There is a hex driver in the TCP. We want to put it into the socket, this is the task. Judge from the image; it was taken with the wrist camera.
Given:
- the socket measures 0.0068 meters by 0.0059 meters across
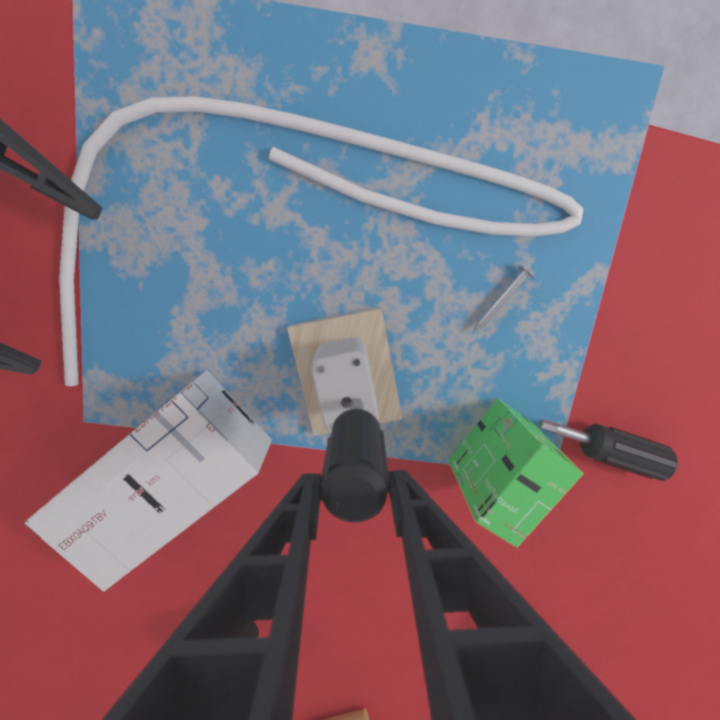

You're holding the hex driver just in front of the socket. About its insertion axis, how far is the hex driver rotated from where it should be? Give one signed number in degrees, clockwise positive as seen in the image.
+10°
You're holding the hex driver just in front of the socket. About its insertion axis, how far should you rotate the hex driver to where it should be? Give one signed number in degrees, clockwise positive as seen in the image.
-10°
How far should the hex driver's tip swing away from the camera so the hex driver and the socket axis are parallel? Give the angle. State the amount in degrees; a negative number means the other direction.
0
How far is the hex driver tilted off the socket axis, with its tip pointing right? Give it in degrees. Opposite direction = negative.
+1
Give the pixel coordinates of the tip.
(357, 403)
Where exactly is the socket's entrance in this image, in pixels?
(346, 402)
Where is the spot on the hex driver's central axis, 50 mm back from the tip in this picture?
(355, 445)
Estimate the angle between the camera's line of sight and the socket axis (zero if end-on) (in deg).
20 degrees
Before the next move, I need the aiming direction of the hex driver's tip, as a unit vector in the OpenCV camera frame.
[0.00, -0.26, 0.97]
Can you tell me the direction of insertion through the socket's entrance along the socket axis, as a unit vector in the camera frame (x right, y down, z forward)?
[-0.01, -0.25, 0.97]
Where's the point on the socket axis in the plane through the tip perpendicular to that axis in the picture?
(346, 403)
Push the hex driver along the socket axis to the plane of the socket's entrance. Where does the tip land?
(357, 402)
